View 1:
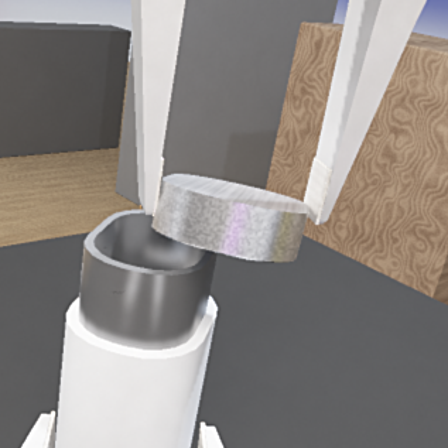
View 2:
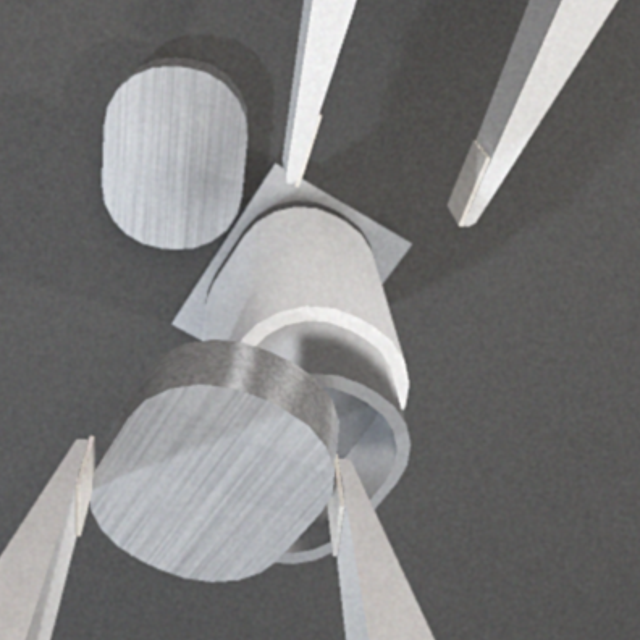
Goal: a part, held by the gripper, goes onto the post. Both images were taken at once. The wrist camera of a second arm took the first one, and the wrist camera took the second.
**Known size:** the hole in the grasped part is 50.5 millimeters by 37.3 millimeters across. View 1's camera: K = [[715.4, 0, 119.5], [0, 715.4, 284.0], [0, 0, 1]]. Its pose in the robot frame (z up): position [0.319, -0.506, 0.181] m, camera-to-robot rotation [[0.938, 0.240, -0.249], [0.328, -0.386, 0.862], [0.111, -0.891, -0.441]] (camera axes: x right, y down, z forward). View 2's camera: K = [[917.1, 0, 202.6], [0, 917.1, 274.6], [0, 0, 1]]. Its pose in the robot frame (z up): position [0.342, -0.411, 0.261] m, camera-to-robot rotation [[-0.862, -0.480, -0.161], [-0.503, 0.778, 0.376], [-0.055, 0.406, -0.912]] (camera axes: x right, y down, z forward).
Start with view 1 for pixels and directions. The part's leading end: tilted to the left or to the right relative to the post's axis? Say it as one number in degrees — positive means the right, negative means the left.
-4

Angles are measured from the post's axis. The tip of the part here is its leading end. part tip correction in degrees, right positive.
4

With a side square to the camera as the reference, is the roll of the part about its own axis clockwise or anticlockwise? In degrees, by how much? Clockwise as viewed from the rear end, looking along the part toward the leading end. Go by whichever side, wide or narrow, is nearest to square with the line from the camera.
4° clockwise

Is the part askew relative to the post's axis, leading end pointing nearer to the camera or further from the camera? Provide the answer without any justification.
Nearer

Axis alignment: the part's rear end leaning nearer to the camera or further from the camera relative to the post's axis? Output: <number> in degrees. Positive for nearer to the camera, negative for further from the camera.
-12

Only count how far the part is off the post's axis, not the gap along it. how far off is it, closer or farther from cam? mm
closer, 4.6 mm

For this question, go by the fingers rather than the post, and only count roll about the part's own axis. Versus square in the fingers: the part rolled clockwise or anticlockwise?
Clockwise

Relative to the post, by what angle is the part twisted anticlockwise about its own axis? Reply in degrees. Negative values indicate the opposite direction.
3
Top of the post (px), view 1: (154, 239)
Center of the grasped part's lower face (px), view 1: (225, 237)
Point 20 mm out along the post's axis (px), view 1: (164, 173)
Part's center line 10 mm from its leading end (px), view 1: (234, 202)
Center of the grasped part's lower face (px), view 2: (218, 442)
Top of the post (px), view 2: (302, 473)
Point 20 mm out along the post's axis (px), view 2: (306, 537)
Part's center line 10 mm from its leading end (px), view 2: (209, 479)
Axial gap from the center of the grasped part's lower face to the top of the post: 5.8 mm
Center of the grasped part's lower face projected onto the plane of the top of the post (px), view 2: (219, 426)
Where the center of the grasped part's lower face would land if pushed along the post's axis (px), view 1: (222, 256)
